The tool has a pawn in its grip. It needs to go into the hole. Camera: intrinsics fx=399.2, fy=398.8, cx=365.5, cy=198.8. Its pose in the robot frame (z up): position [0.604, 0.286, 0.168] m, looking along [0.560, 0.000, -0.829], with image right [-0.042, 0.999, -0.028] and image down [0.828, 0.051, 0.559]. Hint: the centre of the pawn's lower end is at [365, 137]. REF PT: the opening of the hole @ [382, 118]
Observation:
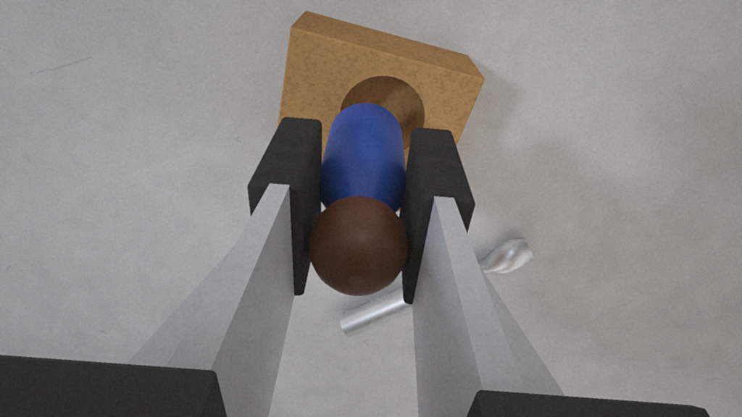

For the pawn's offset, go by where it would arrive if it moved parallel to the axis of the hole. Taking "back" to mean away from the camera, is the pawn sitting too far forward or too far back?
too far back

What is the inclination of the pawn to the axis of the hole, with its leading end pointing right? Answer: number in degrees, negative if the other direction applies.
0.0

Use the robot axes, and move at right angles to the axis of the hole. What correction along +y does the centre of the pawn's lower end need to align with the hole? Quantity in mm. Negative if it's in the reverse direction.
4.4

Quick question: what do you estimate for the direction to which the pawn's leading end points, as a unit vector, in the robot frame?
[0.00, 0.00, -1.00]

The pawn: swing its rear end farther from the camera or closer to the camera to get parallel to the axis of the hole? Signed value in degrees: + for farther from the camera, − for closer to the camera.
0.0

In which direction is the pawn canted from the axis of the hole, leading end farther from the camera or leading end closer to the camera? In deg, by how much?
0.0°

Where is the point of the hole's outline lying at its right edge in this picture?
[424, 119]

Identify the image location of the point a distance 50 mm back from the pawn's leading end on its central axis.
[357, 266]

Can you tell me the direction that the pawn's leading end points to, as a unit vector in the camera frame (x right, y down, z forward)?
[0.03, -0.56, 0.83]

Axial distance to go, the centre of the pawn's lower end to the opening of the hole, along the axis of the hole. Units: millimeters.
8.4 mm

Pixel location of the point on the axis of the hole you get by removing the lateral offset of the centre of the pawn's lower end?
[382, 130]

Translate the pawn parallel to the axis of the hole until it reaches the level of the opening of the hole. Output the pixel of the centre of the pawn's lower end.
[366, 124]
